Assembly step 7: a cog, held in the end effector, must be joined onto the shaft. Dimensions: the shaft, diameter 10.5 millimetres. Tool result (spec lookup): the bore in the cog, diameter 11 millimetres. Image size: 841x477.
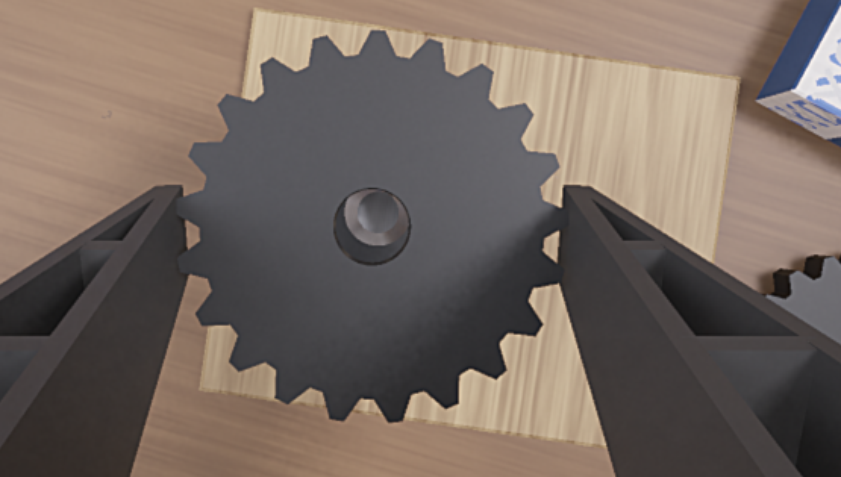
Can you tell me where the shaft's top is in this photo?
(378, 212)
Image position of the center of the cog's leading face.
(372, 225)
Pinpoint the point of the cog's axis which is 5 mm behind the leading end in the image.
(372, 226)
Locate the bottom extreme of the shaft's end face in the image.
(378, 233)
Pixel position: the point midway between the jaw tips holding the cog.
(372, 230)
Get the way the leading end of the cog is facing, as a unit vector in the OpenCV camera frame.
[0.00, 0.00, 1.00]
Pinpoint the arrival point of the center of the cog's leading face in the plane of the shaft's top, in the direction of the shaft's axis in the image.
(372, 225)
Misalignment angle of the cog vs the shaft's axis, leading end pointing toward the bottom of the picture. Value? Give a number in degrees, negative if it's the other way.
0
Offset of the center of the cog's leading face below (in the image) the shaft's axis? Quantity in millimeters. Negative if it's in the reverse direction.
+2
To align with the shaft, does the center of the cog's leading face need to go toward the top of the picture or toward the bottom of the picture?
up
